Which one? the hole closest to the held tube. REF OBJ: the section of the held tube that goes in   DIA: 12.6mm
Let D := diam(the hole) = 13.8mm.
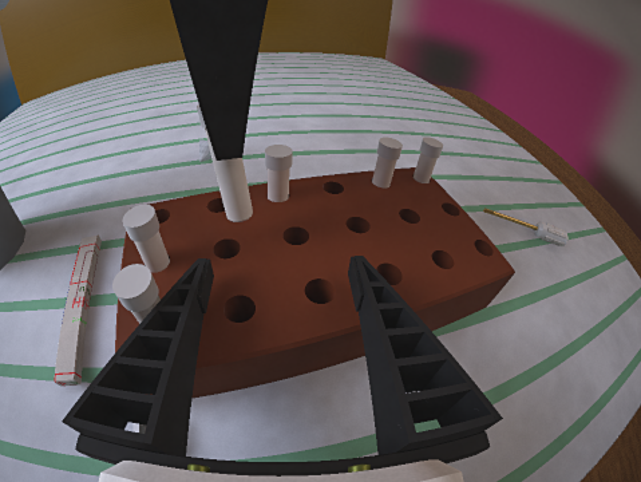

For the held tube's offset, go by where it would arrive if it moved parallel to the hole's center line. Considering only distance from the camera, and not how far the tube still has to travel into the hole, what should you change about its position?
Move it closer to the camera

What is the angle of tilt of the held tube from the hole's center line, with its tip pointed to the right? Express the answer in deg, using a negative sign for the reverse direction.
6

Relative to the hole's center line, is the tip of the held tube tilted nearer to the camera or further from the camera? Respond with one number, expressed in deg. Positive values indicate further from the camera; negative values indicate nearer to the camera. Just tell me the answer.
-8

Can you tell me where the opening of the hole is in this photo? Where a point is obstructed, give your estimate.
[226, 248]

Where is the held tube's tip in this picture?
[240, 215]

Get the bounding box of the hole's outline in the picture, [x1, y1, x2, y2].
[213, 238, 240, 258]

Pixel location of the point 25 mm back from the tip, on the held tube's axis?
[229, 167]

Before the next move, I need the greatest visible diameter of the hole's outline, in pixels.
27 px

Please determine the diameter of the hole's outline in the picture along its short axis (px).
20 px

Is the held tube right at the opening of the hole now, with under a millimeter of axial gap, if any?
no

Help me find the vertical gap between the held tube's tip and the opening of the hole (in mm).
16.4 mm

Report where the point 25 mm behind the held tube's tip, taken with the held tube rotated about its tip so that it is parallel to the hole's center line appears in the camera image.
[235, 170]

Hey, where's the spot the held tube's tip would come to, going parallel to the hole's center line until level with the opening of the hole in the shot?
[242, 239]

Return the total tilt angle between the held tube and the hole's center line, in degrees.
10°
